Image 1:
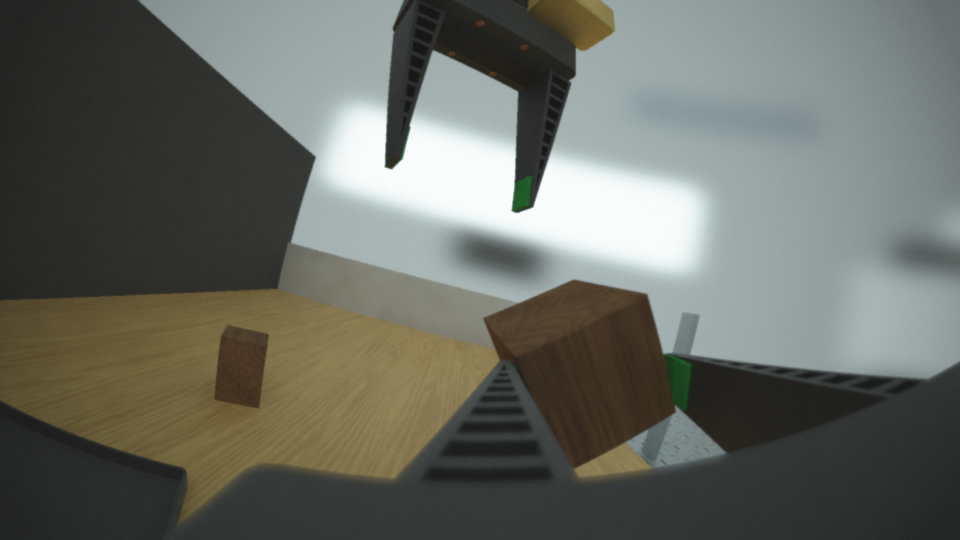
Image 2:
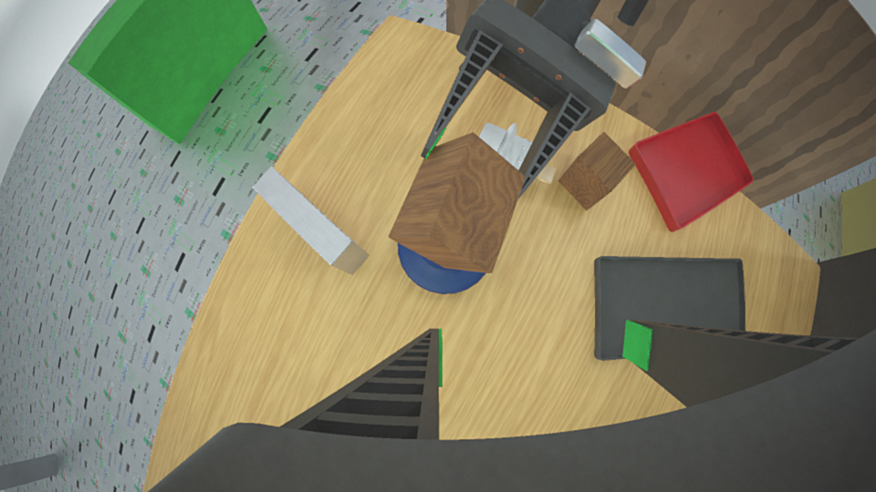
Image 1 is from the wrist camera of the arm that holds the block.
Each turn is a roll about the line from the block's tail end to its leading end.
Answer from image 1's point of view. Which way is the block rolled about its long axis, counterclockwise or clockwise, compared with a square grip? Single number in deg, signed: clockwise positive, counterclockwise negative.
-21.5
